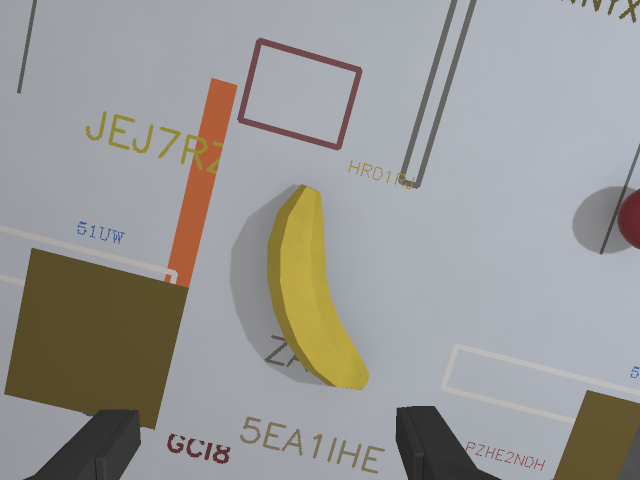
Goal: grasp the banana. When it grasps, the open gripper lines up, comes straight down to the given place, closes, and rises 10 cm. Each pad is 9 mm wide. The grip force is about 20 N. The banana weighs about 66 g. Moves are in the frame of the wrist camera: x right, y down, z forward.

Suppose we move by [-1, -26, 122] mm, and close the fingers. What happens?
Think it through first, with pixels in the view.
Open fingertips: [230, 281] and [356, 281]
Their height above the table: 37 mm
Way in: clear.
Between the pads: nothing. They close 8 mm short of it.
Answer: The fingers miss it, and close on air.

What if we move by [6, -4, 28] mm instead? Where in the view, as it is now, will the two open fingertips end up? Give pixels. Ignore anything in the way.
[192, 378] and [398, 376]

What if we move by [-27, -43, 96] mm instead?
[160, 250] and [302, 250]

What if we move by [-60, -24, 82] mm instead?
[73, 293] and [225, 293]

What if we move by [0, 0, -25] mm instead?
[91, 477] and [415, 472]

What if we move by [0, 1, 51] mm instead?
[194, 373] and [373, 372]

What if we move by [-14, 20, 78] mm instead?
[178, 399] and [333, 397]
